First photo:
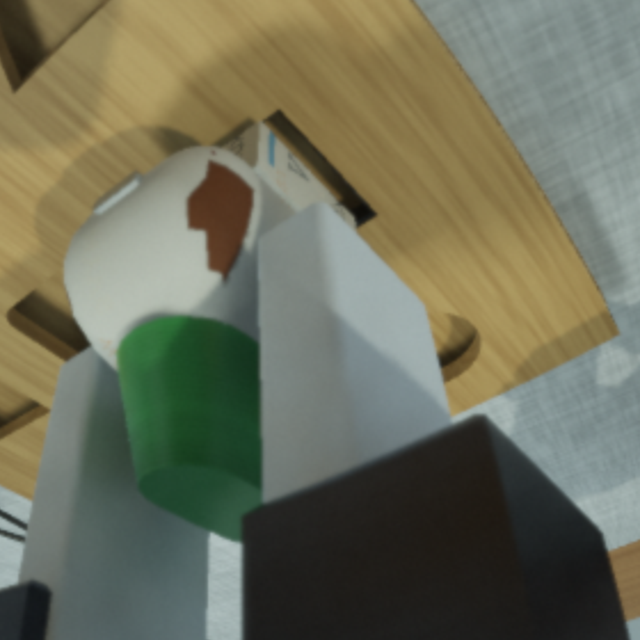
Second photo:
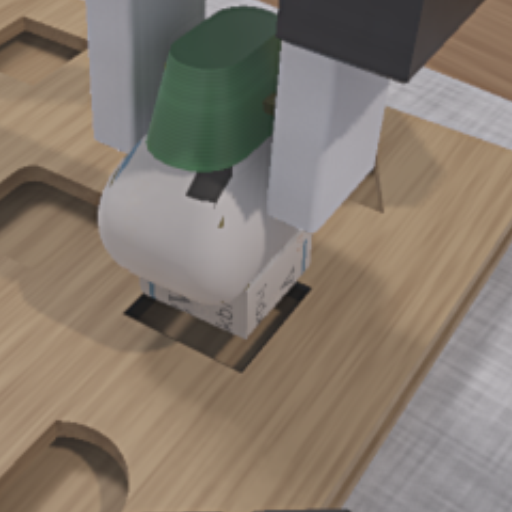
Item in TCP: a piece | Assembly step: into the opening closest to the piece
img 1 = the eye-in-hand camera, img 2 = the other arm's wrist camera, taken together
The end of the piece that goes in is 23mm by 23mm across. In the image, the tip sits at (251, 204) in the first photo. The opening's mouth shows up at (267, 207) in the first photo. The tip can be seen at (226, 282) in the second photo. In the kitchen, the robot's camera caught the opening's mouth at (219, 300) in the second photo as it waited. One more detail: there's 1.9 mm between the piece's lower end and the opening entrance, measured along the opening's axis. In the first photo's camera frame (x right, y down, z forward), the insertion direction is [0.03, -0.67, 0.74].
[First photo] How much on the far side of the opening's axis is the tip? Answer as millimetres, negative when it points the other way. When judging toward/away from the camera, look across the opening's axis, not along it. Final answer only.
-2

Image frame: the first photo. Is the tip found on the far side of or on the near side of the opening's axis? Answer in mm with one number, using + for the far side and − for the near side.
-2

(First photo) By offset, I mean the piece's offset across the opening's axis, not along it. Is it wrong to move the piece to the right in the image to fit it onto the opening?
No

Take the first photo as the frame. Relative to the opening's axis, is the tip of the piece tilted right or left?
Right

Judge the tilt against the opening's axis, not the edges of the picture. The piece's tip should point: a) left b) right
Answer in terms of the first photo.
a

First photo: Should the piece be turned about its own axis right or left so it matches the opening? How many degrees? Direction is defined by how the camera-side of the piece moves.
0°

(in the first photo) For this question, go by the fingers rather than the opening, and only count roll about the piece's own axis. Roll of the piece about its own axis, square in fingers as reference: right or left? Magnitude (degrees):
0°
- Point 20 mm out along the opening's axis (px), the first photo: (269, 297)
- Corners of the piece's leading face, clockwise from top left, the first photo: (153, 195), (259, 120), (348, 213), (244, 273)
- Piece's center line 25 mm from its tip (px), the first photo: (243, 327)
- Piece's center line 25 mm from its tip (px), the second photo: (226, 173)
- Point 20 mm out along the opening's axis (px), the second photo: (222, 218)
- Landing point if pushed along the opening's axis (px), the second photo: (225, 289)
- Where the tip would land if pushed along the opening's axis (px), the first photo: (251, 196)
